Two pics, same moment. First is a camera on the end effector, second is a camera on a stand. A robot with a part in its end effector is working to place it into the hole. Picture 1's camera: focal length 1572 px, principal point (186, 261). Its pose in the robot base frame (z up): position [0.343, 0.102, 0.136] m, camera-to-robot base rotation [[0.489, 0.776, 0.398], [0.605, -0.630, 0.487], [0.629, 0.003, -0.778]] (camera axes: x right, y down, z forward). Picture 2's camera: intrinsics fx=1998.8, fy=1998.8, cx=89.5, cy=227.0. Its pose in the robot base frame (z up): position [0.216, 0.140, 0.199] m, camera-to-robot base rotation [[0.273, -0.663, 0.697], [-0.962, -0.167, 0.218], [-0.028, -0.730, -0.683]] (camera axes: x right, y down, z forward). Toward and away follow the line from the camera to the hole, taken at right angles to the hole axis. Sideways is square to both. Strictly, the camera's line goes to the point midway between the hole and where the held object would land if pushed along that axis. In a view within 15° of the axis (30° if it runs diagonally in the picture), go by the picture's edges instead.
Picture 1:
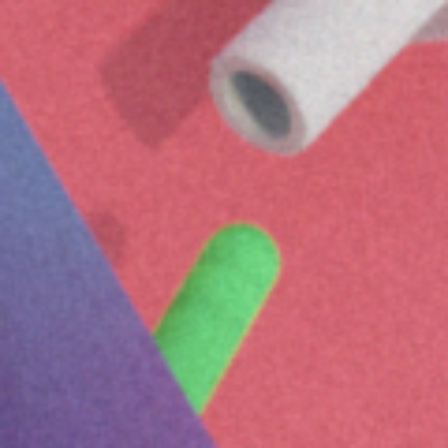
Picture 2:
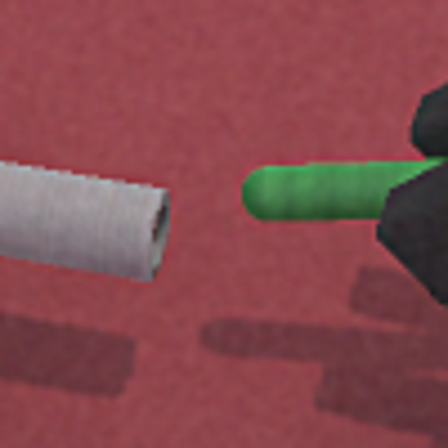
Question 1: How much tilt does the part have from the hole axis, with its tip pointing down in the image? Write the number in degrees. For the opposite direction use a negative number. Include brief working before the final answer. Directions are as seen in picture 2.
Tip at (241, 195)
10 mm back along its center line: (320, 192)
If it were straight, that would be at (319, 208)
The difference has a component of 15.6 px up in the image
At about 7.91 px/mm, that's 15.6 / 7.91 = 2.0 mm
Its rear end leans asin(2.0 / 10) = 12° that way, so its tip points down in the image
Answer: 12

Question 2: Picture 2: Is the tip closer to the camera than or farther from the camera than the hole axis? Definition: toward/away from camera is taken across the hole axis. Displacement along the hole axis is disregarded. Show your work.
Picture 2: tip at (241, 195), hole at (160, 236)
Picture 1: tip at (255, 234), hole at (256, 105)
Let g be the gap along the axis, d the offset away from picture 2's camera, and s the offset downward in picture 2
s ≈ -6.9 mm
In picture 2 it looks 9.3 mm out along the axis: 0.98 g + 0.18 d = 9.3
In picture 1 it looks 8.4 mm out along the axis: 0.82 g + 0.53 d + 0.21 s = 8.4
Solving: g = 8.5 mm, d = 5.4 mm
Answer: Farther
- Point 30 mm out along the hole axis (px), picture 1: (48, 313)
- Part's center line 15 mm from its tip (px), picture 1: (184, 356)
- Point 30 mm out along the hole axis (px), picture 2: (397, 277)
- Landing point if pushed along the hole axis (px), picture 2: (176, 184)
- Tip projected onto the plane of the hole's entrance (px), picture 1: (308, 178)
